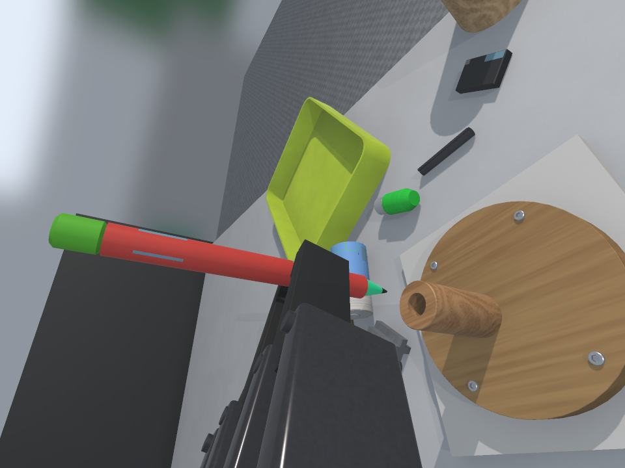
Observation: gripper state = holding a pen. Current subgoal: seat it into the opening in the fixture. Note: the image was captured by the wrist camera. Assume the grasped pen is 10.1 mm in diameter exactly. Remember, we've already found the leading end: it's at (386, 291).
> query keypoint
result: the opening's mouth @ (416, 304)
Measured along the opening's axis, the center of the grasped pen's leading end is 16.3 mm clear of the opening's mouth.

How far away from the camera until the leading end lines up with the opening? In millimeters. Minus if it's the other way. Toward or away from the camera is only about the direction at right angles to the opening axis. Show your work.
Leading end at (386, 291), opening at (416, 304)
Gap along the axis ≈ 16.3 mm
Pushed straight in, it lands at (412, 296)
Its miss has a component of 4.9 px further from the camera
Scale that way ≈ 1.63 px/mm
Offset = 4.9 / 1.63 = 3.0 mm
=> -3.0

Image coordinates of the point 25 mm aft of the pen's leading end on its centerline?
(340, 283)

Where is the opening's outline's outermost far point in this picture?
(407, 302)

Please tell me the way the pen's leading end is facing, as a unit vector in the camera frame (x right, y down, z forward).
[0.86, 0.22, 0.45]

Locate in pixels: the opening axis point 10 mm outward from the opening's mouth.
(400, 301)

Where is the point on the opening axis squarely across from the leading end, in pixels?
(389, 300)
